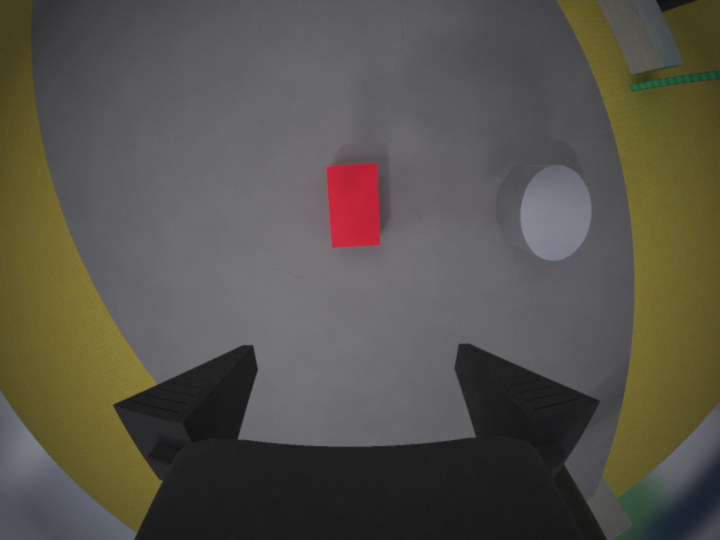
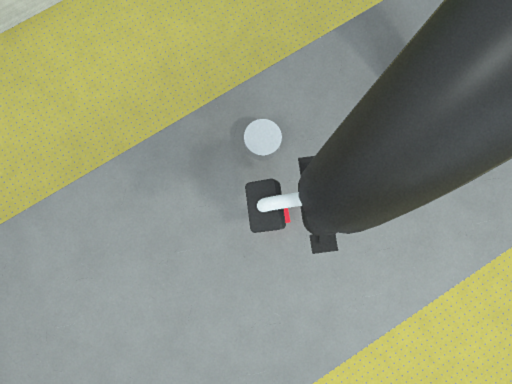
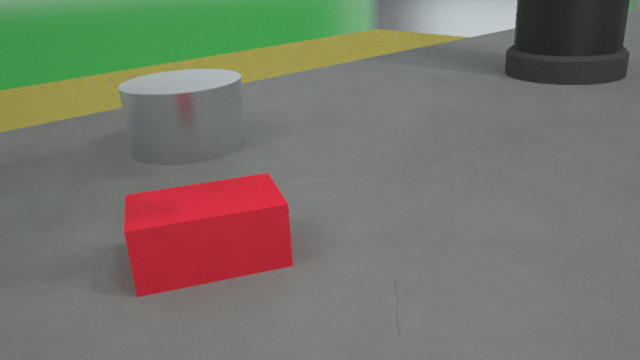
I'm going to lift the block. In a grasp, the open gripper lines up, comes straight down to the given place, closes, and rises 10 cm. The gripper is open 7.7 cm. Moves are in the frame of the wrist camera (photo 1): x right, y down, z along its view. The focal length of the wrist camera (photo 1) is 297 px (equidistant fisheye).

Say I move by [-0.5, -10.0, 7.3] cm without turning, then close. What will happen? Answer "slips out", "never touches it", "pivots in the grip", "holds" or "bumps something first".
holds

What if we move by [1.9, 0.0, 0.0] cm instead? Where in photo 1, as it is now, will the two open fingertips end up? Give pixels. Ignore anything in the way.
[302, 360] and [499, 352]

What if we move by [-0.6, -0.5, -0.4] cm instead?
[236, 347] and [445, 347]
